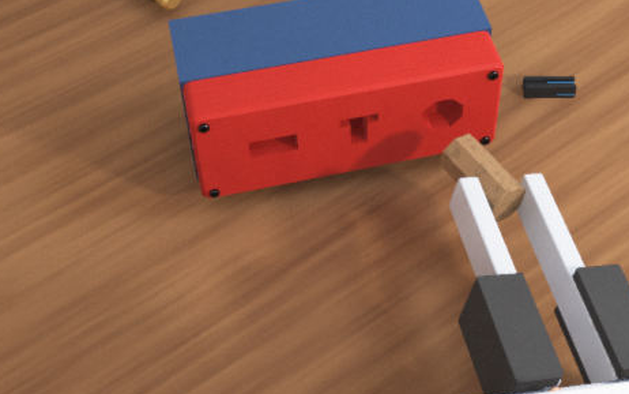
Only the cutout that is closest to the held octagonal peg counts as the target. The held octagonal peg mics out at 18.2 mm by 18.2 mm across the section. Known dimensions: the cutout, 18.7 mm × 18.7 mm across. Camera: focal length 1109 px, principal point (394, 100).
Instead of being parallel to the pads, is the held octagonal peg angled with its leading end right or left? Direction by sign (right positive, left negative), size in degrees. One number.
-21
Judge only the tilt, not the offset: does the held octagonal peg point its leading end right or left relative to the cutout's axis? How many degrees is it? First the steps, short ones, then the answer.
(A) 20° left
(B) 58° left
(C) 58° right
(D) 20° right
Leading end at (456, 150)
30 mm back along its center line: (501, 197)
If it were straight, that would be at (478, 205)
The difference has a component of 24.5 px right
At about 2.43 px/mm, that's 24.5 / 2.43 = 10.1 mm
Its tail end leans asin(10.1 / 30) = 20° that way, so its leading end points left
Answer: A
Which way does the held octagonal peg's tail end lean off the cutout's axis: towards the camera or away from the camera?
Away
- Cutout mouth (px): (442, 114)
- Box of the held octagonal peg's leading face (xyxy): [439, 133, 474, 167]
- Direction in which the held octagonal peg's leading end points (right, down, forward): [-0.58, -0.61, 0.54]
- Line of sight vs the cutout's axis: 51°
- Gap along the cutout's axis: 21.5 mm
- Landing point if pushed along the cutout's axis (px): (442, 114)
